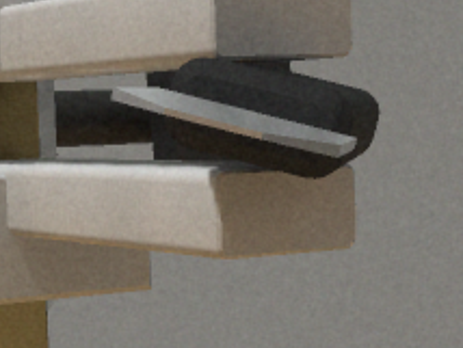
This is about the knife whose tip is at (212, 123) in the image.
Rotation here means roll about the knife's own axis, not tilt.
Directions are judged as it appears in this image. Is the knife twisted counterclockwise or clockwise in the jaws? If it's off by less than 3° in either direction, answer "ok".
Clockwise
